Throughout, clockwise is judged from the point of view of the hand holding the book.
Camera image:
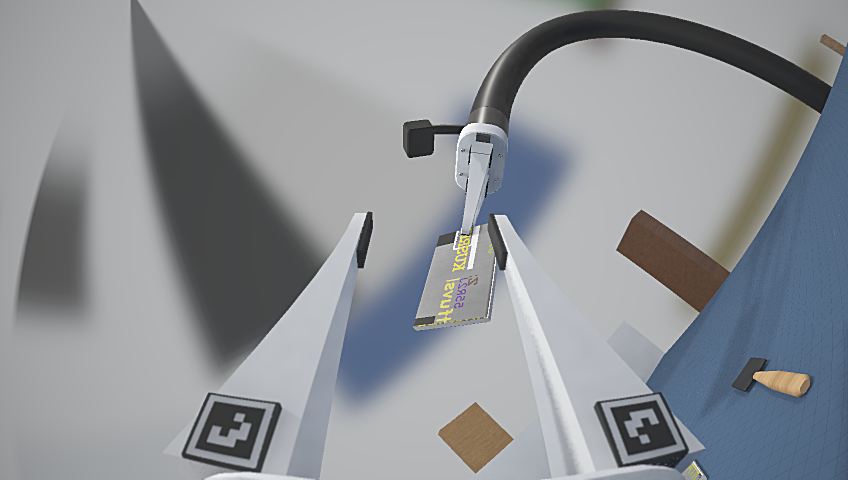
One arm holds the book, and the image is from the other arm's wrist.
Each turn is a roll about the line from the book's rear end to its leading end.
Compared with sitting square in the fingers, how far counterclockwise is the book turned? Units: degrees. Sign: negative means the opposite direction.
-30
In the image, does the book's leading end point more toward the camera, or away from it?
toward
